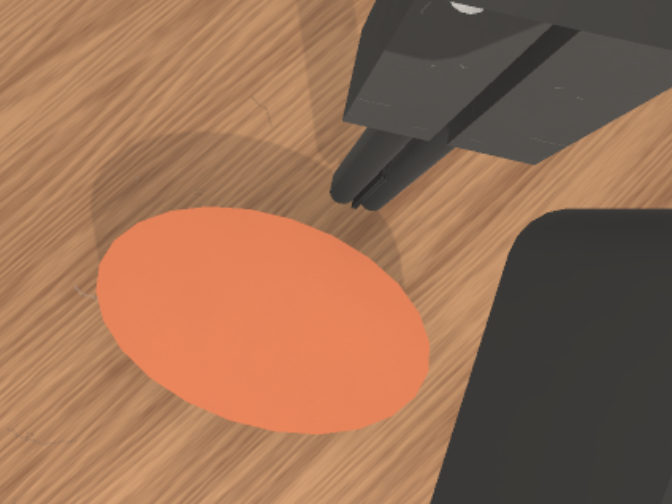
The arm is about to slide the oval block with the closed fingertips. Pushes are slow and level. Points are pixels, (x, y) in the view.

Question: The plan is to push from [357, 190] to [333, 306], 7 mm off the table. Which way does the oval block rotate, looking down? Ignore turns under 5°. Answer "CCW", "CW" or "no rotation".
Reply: CW
